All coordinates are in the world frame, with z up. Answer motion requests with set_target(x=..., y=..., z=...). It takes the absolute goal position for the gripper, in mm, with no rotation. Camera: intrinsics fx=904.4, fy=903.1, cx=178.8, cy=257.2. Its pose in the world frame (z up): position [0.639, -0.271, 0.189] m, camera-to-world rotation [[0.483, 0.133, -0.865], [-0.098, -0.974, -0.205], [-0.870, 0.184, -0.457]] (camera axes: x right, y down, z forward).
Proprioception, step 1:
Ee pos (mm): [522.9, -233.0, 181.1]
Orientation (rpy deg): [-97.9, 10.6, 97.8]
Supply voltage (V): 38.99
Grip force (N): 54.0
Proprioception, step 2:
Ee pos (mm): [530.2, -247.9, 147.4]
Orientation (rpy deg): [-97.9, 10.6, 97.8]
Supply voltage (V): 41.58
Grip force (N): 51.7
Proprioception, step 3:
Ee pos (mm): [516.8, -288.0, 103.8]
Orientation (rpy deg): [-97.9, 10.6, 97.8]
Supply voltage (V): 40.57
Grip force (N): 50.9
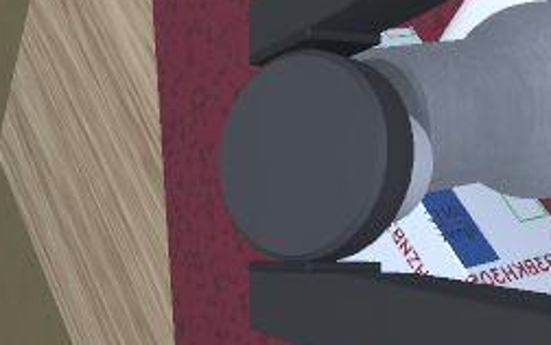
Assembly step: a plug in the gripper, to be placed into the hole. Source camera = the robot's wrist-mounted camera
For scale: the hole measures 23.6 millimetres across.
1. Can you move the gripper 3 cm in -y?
set_target(x=516.8, y=-318.0, z=103.8)

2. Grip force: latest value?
50.9 N
